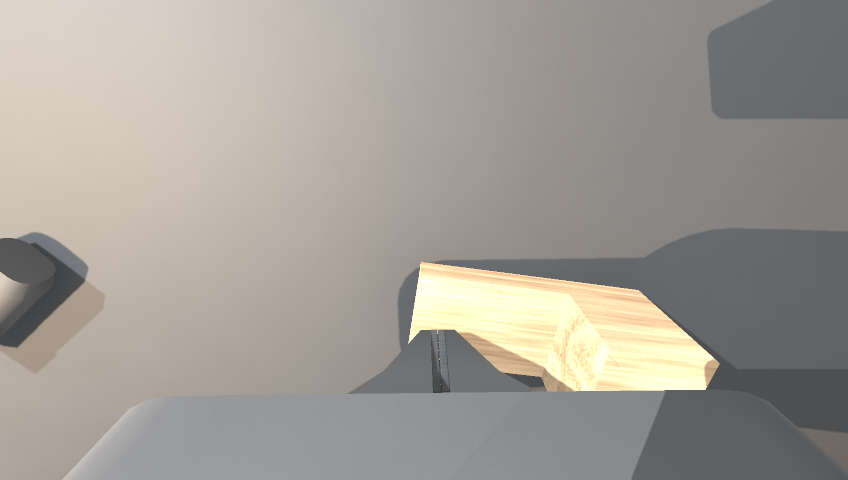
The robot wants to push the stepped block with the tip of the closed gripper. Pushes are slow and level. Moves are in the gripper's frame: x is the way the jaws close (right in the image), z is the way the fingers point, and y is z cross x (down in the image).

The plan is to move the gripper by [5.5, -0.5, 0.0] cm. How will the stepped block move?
It slides, and turns clockwise by about 20° (seen from above).

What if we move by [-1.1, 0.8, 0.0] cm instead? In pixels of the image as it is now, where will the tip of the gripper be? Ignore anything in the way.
[405, 354]

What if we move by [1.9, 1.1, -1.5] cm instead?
[497, 391]

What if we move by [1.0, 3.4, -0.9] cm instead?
[466, 427]

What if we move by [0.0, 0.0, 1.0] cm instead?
[436, 317]

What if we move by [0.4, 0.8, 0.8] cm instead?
[447, 338]

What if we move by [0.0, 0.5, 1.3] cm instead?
[436, 324]
